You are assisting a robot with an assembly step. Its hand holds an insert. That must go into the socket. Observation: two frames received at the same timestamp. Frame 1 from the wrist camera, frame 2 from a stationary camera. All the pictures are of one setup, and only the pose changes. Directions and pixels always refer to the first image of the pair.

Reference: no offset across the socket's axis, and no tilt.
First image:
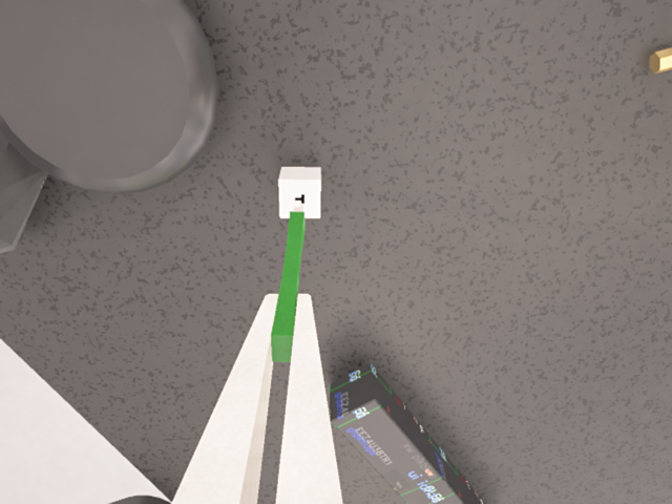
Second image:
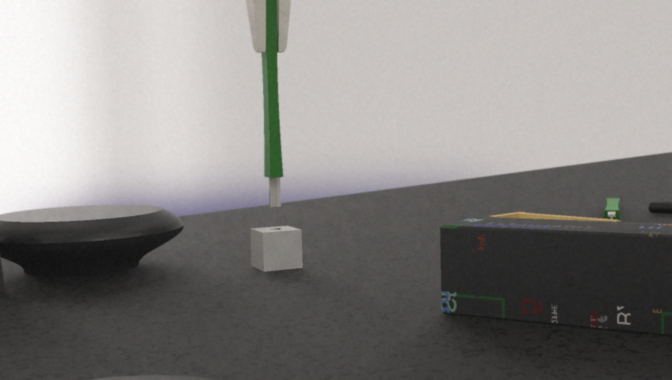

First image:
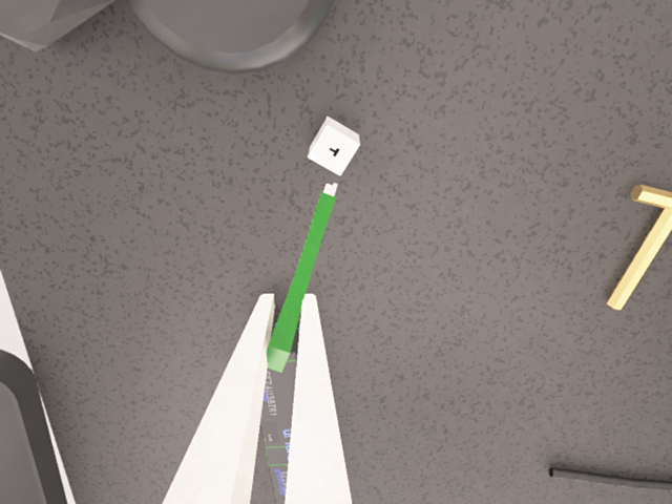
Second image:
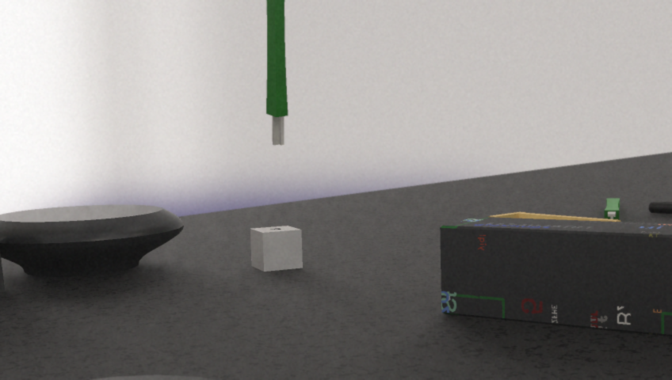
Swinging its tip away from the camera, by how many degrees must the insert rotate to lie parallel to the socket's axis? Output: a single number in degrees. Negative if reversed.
9
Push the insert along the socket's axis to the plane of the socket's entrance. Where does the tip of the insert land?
[332, 158]

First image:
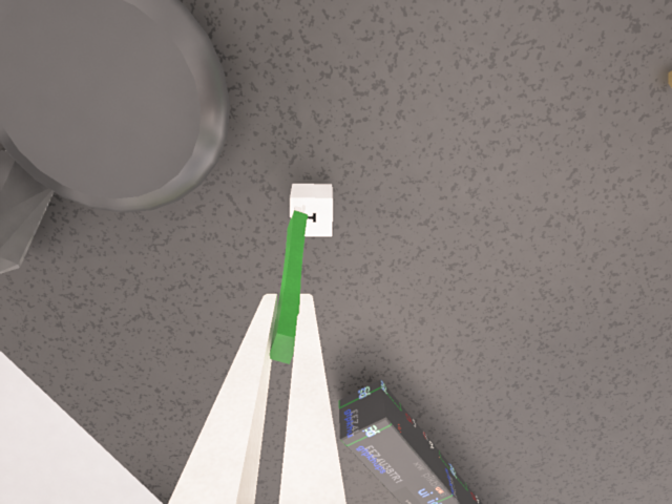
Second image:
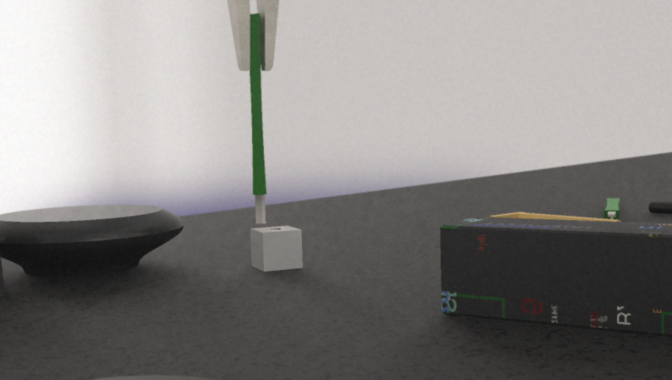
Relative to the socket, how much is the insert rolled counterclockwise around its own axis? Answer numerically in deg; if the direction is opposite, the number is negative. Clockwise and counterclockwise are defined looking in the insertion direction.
-18
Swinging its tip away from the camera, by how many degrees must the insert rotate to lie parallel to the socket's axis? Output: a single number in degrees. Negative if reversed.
0
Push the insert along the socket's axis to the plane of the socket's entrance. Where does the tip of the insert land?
[299, 205]

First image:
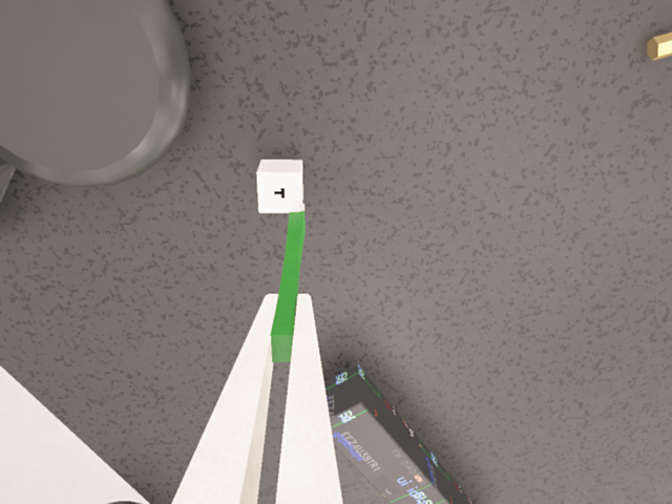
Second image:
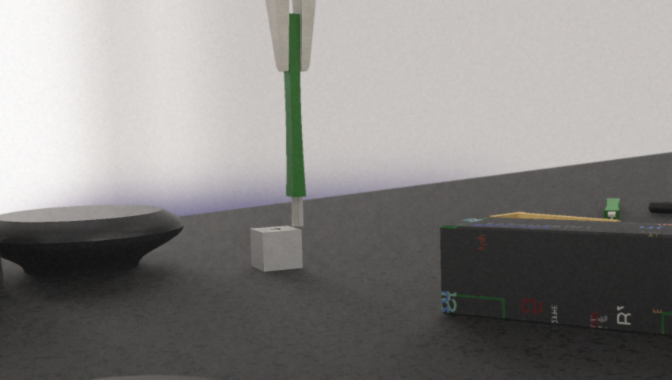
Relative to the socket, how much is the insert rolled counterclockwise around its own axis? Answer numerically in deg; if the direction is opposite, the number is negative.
2
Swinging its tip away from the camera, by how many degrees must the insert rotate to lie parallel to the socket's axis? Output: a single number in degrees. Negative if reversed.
0
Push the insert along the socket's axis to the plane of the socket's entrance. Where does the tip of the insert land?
[298, 206]

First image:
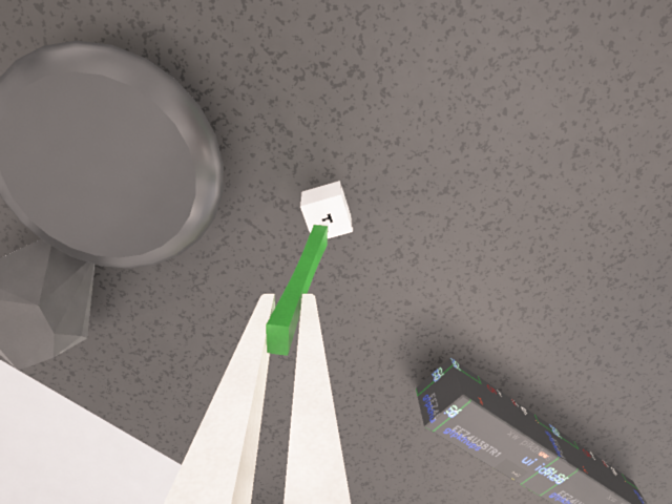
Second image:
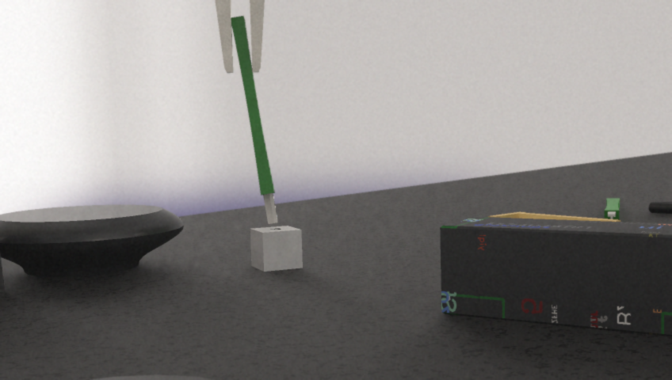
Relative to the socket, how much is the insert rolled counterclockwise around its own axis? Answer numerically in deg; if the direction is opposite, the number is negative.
-20
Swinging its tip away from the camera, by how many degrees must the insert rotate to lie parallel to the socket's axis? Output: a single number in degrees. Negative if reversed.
-6
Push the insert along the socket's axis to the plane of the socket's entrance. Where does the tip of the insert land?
[324, 221]
